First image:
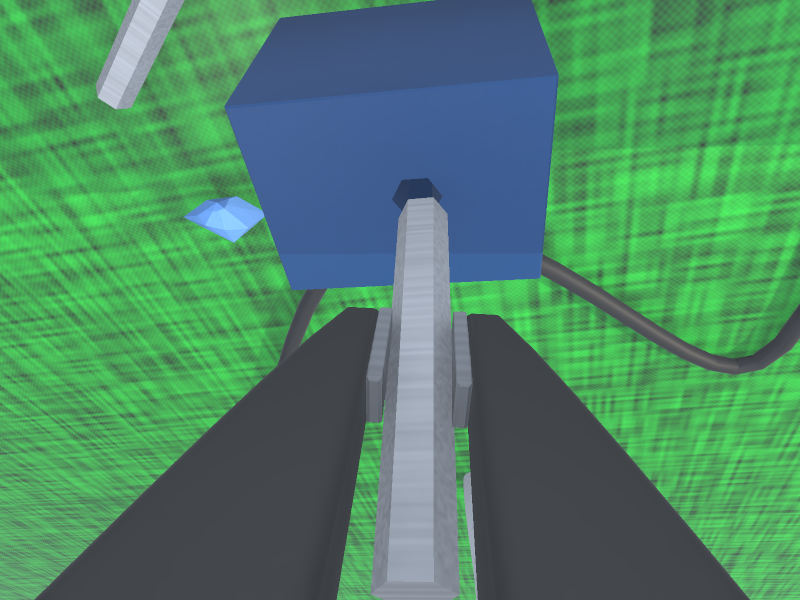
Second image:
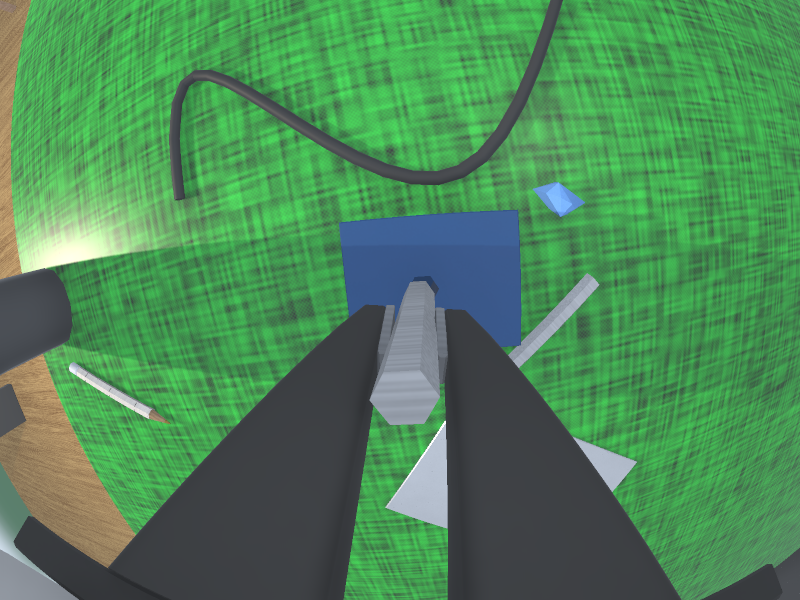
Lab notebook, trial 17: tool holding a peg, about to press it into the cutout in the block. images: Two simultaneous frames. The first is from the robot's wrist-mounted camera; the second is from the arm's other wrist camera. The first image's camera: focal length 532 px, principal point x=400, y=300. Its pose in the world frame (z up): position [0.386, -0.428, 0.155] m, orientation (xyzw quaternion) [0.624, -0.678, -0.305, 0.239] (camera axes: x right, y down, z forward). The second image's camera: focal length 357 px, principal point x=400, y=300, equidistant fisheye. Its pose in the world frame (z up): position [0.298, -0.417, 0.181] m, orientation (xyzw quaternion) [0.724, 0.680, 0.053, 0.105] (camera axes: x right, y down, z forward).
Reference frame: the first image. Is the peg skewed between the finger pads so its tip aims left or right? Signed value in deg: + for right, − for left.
-1
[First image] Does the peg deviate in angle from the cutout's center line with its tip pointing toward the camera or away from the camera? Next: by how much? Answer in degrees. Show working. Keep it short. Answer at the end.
Tip at x=422, y=216
50 mm back along its center line: x=418, y=437
If it were straight, that would be at x=412, y=437
The difference has a component of 0.4 px toward the camera
At about 3.81 px/mm, that's 0.4 / 3.81 = 0.1 mm
Its rear end leans asin(0.1 / 50) = 0° that way
Answer: 0 deg
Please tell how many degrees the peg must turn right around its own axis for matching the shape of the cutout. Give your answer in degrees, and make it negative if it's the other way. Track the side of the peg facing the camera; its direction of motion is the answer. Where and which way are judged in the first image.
1
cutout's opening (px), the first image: x=417, y=197
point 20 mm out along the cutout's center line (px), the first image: x=413, y=260
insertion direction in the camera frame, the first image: [0.06, -0.71, 0.70]
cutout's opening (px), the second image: x=423, y=289
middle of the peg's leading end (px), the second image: x=419, y=294
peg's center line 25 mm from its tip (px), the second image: x=416, y=314
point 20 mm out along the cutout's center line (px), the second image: x=423, y=303
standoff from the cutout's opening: 6.6 mm
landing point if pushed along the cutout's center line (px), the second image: x=419, y=290
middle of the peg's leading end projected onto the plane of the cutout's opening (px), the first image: x=423, y=197
